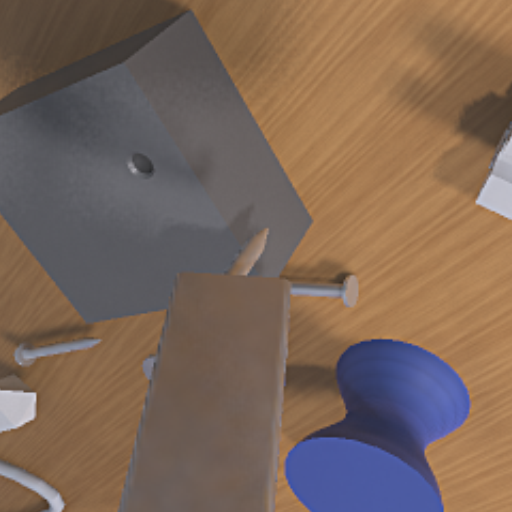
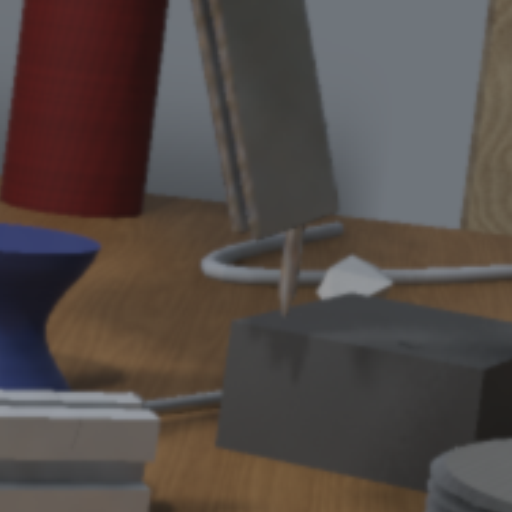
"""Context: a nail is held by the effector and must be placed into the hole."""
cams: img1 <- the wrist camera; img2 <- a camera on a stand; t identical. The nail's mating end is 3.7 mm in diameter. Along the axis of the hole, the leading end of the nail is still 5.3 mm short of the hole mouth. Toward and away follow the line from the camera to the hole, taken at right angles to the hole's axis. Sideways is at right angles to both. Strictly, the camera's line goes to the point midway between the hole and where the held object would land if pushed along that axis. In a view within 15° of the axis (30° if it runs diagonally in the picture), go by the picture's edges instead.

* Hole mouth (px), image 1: (140, 165)
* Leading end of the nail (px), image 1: (267, 228)
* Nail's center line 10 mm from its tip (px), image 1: (245, 259)
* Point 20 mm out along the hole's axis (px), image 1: (85, 220)
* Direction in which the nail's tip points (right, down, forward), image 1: [0.34, -0.60, 0.73]
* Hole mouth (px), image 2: (412, 344)
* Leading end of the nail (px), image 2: (284, 317)
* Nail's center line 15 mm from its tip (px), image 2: (293, 243)
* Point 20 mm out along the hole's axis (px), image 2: (425, 250)
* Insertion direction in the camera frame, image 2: [-0.13, 0.99, -0.01]
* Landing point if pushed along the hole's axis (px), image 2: (280, 343)
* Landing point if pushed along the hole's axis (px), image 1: (277, 212)
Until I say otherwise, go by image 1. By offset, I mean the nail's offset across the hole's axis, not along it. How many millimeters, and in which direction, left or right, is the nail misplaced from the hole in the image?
27.4 mm, right
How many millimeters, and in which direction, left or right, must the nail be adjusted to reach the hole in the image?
27.4 mm, left
